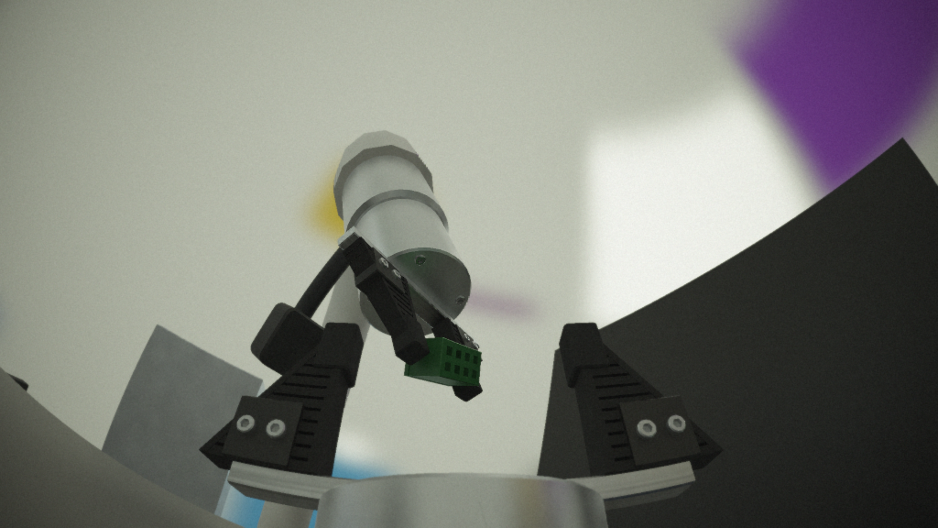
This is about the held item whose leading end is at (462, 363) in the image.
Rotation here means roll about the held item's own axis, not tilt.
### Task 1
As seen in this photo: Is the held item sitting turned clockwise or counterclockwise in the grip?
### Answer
counterclockwise

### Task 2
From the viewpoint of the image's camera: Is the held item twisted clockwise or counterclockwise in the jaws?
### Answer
counterclockwise

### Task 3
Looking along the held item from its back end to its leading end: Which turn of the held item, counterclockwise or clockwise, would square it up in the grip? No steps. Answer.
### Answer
counterclockwise

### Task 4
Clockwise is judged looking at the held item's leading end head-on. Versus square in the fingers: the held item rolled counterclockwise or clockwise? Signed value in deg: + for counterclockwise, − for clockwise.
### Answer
14.1
